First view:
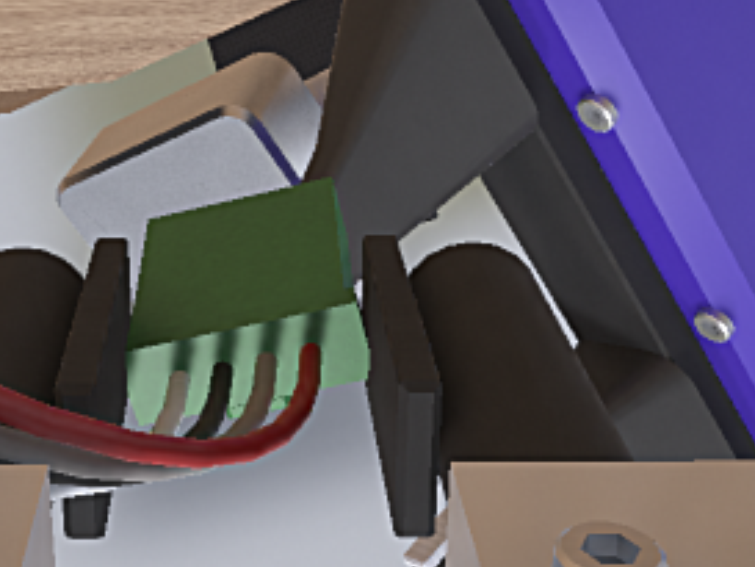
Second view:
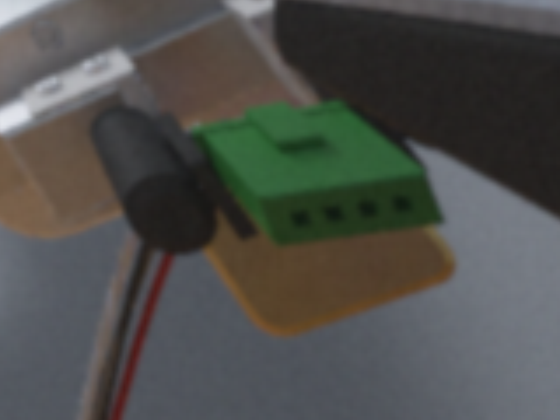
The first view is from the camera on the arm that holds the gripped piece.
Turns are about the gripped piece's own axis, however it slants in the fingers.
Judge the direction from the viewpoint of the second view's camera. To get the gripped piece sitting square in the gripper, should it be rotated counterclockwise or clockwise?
counterclockwise
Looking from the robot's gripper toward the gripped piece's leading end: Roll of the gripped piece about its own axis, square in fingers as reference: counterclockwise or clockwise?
counterclockwise
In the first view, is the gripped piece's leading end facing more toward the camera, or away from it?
away
